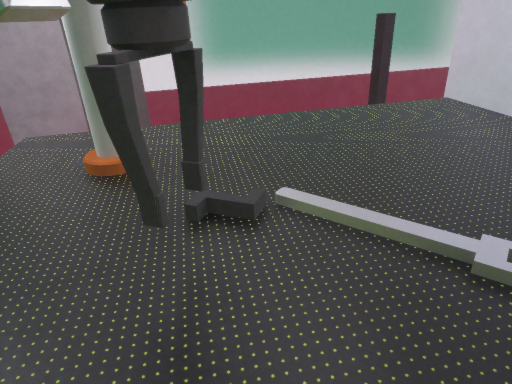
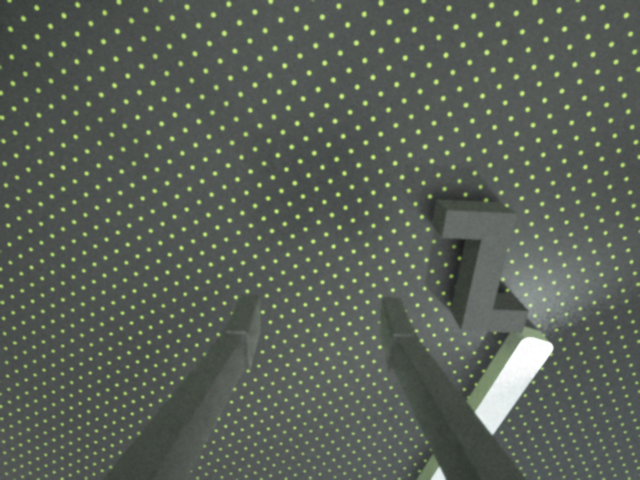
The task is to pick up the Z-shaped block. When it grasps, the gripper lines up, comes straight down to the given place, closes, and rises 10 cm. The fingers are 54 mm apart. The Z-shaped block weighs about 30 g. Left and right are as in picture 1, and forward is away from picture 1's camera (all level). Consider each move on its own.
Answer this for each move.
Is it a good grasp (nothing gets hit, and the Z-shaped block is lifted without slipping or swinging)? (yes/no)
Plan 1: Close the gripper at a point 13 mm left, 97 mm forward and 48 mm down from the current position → no
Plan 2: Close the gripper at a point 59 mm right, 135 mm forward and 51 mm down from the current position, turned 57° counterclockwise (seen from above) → no
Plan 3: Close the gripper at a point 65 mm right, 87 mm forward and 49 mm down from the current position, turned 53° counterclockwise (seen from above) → yes
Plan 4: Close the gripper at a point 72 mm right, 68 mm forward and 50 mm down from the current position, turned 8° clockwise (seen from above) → no
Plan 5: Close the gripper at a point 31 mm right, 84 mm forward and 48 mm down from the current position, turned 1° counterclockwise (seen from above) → yes
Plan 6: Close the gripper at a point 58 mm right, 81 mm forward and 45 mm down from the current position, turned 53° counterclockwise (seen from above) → yes
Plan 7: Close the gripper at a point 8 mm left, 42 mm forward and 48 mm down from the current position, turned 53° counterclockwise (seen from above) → no
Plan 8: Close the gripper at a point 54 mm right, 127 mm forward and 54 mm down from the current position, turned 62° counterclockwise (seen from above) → no
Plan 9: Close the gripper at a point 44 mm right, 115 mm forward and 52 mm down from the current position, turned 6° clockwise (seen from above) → no
